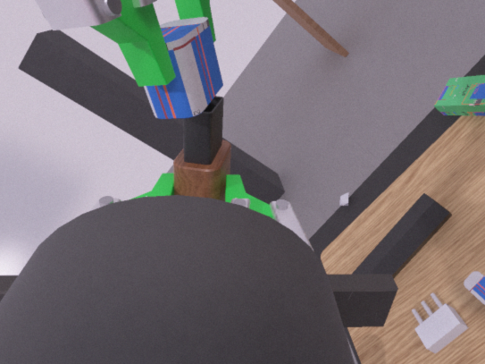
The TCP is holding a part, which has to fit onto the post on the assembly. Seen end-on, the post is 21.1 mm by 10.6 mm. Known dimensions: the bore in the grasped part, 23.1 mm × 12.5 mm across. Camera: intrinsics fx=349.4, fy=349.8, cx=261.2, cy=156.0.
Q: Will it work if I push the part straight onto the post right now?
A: Not yet. Tilt the part's tail end 15° to the right and 5° further from the camera, pivoting on its leading end. Twist it 7° anticlockwise, as seen from its tail end. Move the part 5 mm to the right and 10 mm further from the camera. Then guide it straight on.
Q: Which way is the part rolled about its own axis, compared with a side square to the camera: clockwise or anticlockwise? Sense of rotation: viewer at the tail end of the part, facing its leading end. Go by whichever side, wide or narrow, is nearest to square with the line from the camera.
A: clockwise
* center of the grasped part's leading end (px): (191, 99)
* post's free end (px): (204, 103)
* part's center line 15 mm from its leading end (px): (178, 56)
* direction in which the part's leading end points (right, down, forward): [0.16, 0.82, 0.55]
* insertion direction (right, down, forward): [-0.08, 0.89, 0.44]
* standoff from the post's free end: 5 mm
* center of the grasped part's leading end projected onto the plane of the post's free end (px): (191, 112)
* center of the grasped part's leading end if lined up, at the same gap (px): (204, 91)
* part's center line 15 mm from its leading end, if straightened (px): (190, 54)
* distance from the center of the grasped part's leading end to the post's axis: 11 mm
